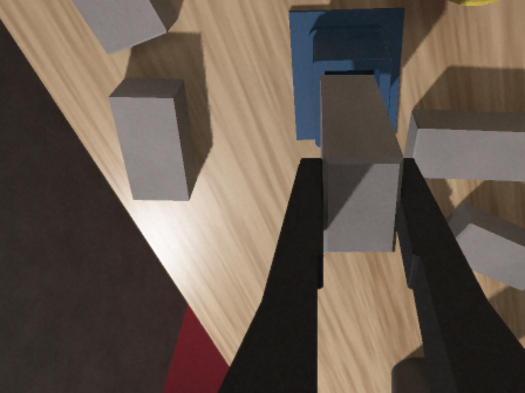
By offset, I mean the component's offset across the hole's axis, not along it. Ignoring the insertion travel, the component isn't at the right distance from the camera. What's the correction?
Move it farther from the camera.
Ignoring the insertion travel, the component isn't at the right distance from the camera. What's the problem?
It's too close to the camera.
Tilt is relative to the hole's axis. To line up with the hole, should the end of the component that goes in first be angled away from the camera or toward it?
toward
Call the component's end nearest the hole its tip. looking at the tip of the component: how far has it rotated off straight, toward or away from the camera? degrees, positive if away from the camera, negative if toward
+5°
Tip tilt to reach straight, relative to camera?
5° toward the camera.
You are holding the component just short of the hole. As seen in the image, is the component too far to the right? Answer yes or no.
No
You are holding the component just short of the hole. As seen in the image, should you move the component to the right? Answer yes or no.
Yes
